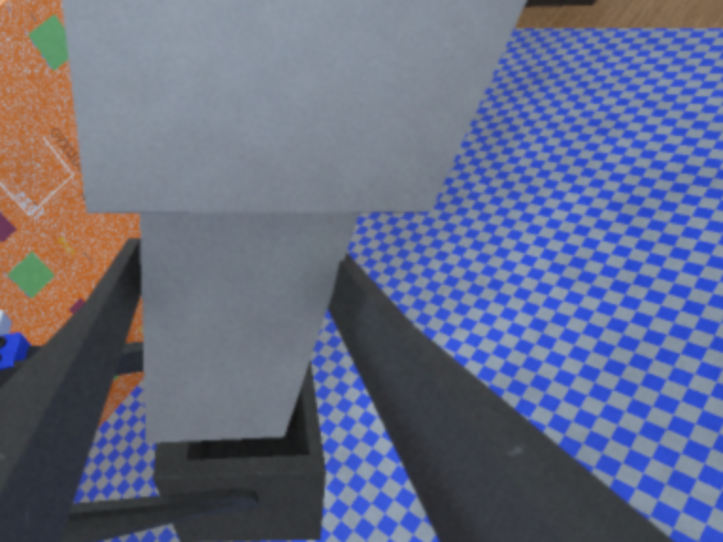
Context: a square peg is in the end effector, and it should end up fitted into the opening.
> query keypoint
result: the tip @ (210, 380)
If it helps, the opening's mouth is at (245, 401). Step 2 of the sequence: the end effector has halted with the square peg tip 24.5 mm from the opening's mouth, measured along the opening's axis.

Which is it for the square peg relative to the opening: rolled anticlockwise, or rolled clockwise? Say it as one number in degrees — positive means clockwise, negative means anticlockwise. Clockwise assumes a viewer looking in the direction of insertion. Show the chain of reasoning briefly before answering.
Across its tip, its midline runs from (150, 382) to (268, 378)
Matched to the opening, that would run from (150, 378) to (269, 382)
So it's rolled about 5° anticlockwise
So: -5

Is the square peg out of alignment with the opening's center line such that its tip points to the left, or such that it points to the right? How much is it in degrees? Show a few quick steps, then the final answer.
Tip at (210, 380)
50 mm back along its center line: (224, 266)
If it were straight, that would be at (187, 266)
The difference has a component of 36.8 px to the right
At about 4.31 px/mm, that's 36.8 / 4.31 = 8.5 mm
Its tail end leans asin(8.5 / 50) = 10° that way, so its tip points to the left
So: 10 deg left

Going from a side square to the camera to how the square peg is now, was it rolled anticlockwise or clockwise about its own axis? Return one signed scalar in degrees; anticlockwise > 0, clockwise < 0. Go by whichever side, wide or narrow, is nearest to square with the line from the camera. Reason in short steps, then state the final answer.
Across its tip, its midline runs from (150, 382) to (268, 378)
Square to the camera, that would run from (151, 372) to (269, 388)
So it's rolled about 11° anticlockwise
So: 11

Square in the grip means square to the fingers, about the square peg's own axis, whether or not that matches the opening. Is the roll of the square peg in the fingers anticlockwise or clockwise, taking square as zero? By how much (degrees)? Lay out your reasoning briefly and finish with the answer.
Across its tip, its midline runs from (150, 382) to (268, 378)
Square in the fingers, that would run from (150, 378) to (269, 382)
So it's rolled about 4° anticlockwise
So: 4 deg anticlockwise

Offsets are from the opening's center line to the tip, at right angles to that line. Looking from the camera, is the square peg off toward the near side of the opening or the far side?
Near side
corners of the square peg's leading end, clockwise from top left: (150, 332), (260, 329), (278, 434), (150, 440)
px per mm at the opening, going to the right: 3.0
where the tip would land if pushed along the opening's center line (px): (218, 420)
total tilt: 10 deg
